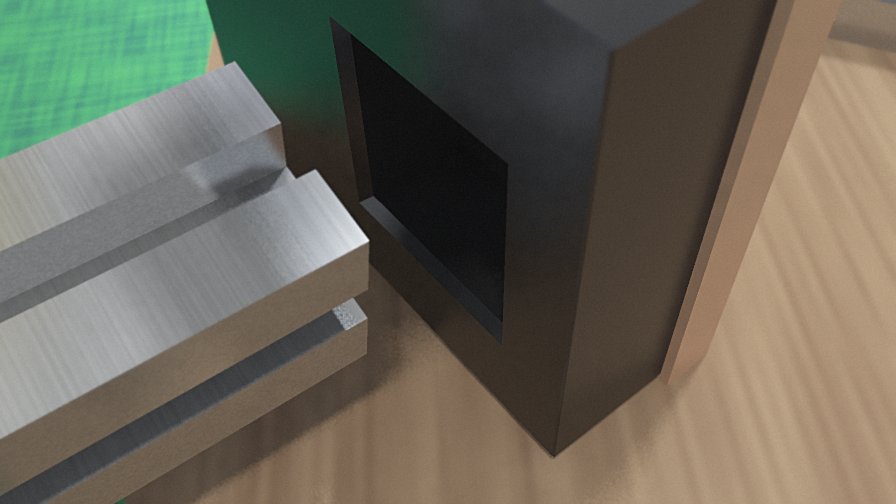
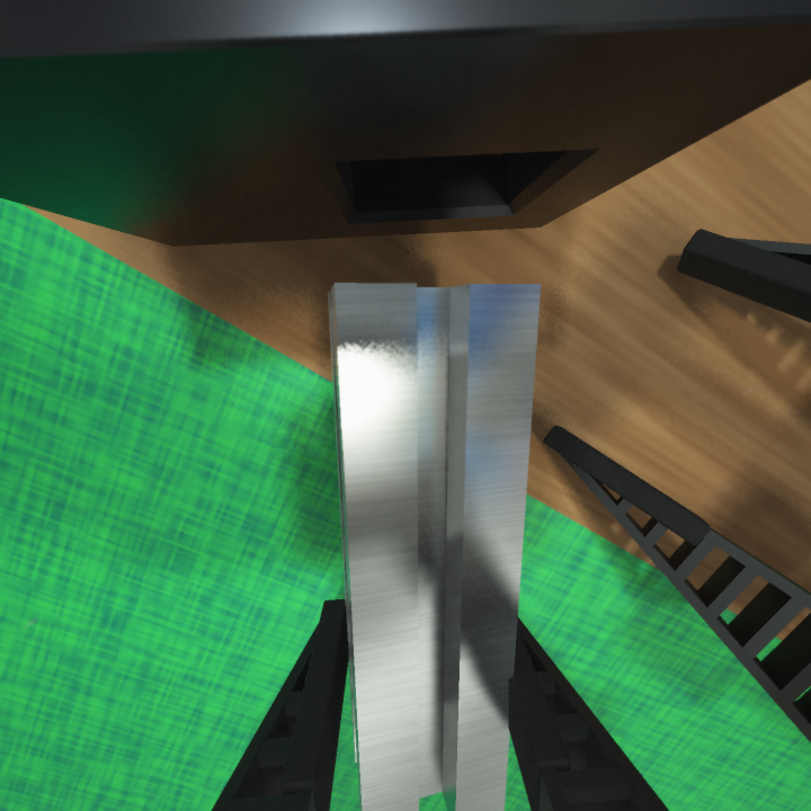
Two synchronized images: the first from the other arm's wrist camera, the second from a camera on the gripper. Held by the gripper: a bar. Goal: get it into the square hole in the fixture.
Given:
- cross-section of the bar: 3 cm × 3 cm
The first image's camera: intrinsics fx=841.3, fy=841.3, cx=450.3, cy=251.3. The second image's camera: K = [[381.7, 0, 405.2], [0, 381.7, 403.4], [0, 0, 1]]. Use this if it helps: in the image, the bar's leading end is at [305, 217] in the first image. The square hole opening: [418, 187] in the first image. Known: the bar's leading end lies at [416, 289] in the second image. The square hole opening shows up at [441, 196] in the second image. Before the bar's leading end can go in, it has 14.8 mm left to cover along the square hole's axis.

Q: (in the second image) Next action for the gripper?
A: Swing the bar's back end 2° to the right, pivoting on its tip. Roll it 11° anticlockwise, as seen from its back end. Shift the bar 5 mm to the right and 1 mm away from the viewer. Then push it straight in.
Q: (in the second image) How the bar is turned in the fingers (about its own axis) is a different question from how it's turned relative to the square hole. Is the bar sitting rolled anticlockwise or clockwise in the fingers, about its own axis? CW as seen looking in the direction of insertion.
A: Clockwise
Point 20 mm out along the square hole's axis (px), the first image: [290, 261]
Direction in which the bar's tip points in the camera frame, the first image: [0.81, -0.46, 0.36]
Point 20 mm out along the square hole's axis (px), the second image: [444, 318]
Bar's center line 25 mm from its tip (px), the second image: [417, 425]
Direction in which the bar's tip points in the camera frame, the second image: [-0.01, -0.97, -0.24]
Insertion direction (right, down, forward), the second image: [-0.05, -0.97, -0.24]
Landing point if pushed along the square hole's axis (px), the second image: [412, 197]
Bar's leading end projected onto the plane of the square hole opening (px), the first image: [397, 165]
